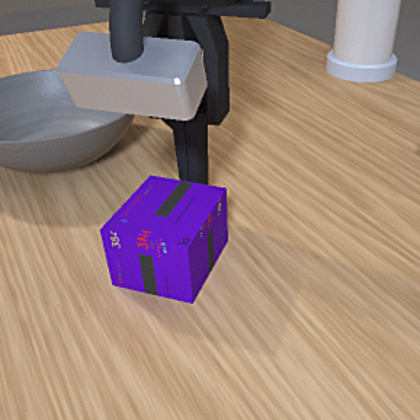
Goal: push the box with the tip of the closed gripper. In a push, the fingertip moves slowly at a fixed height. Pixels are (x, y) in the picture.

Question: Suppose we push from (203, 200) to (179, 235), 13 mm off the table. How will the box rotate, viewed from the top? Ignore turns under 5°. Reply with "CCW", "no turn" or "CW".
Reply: no turn

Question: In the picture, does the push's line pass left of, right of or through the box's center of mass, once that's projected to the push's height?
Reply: Through it

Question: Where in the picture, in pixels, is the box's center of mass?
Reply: (170, 236)
